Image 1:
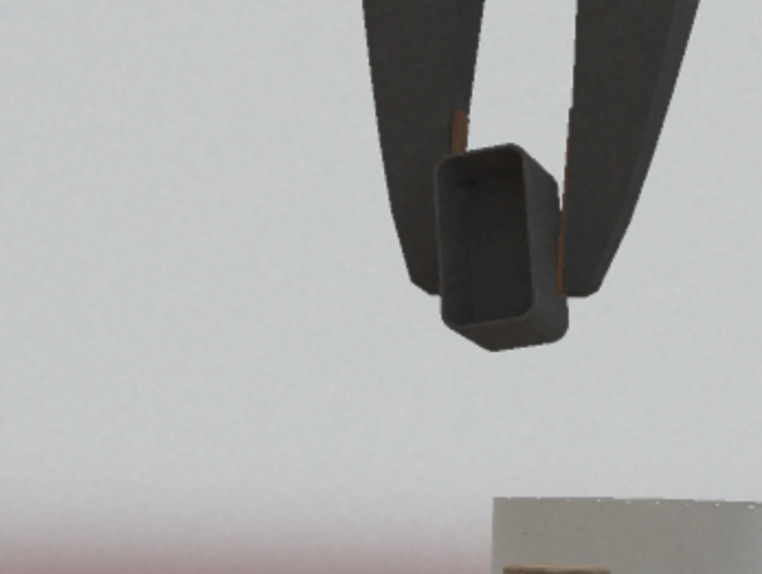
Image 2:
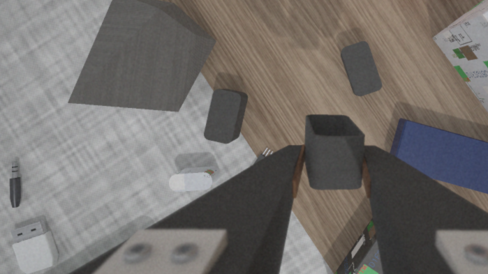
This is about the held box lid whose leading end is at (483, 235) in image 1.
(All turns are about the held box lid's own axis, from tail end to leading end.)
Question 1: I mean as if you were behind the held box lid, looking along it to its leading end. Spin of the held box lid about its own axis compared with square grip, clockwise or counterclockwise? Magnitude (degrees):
clockwise, 9°
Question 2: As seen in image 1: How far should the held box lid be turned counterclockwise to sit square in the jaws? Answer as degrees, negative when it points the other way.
-9
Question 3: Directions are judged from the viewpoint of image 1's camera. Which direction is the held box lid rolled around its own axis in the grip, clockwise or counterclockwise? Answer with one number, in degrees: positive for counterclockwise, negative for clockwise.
9
